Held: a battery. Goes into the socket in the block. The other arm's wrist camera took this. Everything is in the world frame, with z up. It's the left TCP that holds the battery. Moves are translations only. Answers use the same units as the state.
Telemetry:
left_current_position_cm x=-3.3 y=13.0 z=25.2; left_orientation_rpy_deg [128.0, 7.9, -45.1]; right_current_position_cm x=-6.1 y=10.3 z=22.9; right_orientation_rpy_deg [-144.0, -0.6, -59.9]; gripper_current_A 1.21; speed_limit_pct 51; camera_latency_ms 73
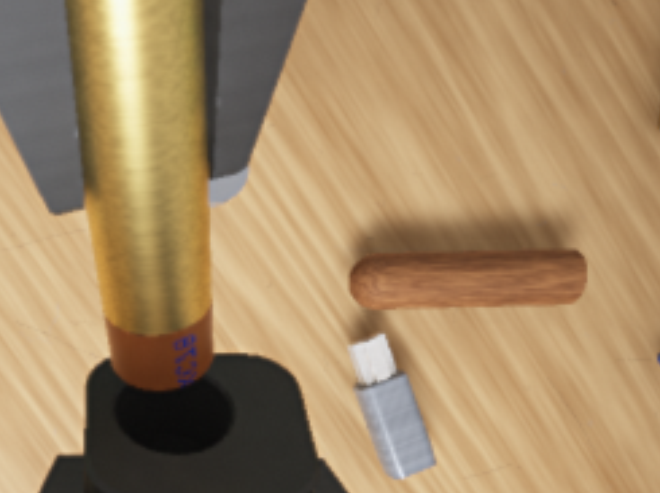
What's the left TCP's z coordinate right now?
25.2
